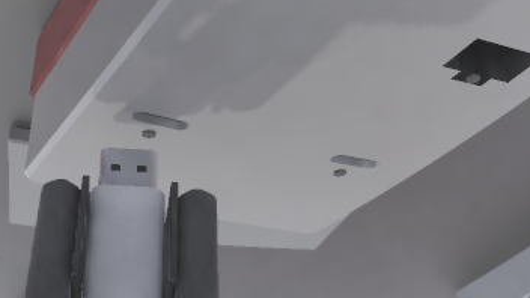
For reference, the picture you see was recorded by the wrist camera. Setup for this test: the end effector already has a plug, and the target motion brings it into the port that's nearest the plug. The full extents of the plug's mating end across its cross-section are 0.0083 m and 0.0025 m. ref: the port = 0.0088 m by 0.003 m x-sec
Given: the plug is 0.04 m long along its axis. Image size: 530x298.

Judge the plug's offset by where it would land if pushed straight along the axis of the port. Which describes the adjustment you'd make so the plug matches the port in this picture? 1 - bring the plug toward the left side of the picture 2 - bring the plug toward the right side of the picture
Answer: 2
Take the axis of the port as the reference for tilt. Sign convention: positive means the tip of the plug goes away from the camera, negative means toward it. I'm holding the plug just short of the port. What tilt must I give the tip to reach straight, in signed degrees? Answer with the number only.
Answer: -3
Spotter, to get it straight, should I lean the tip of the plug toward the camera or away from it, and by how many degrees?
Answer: Toward the camera, 3°
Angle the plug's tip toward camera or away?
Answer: toward
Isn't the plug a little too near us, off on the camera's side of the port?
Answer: No
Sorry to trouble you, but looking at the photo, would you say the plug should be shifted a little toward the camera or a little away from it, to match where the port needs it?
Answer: toward
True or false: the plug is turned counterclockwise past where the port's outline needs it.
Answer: True
